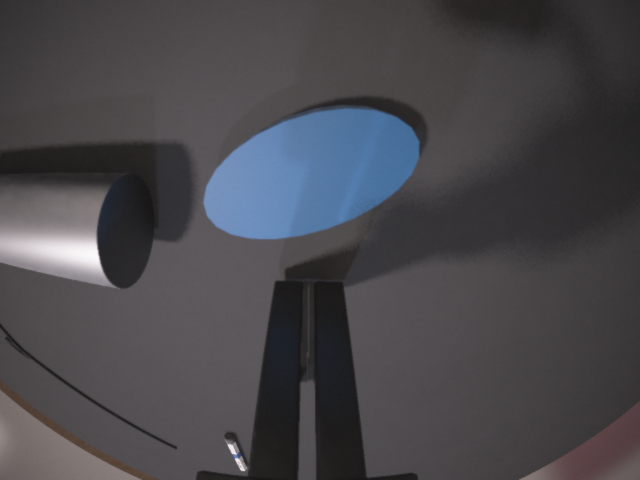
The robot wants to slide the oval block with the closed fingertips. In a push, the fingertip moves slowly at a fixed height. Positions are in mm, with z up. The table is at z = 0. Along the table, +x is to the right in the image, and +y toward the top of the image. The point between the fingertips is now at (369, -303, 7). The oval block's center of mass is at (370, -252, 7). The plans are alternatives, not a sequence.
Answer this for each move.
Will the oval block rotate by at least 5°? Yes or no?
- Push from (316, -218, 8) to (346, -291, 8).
Yes
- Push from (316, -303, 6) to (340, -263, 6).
Yes
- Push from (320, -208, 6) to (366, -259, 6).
Yes
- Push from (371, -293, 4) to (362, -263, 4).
Yes
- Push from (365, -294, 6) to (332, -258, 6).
Yes
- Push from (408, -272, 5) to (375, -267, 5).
Yes
